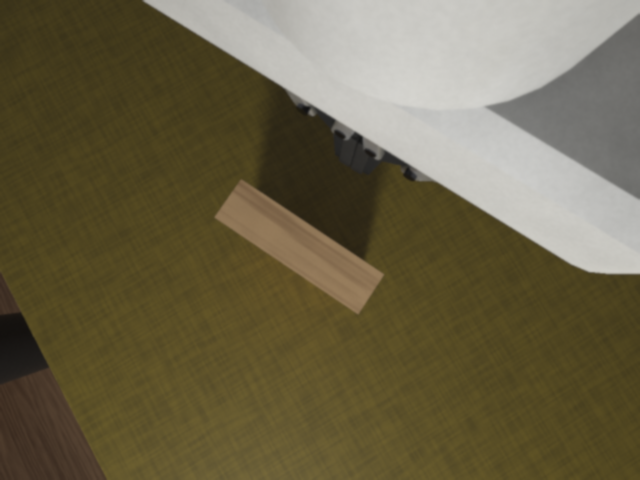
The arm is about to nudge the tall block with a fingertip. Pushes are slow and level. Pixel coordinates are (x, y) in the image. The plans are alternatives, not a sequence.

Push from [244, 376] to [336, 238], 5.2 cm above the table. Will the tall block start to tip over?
Yes

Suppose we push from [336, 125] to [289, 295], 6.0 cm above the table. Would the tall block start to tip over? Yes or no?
Yes

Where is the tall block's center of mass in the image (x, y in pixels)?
[302, 251]
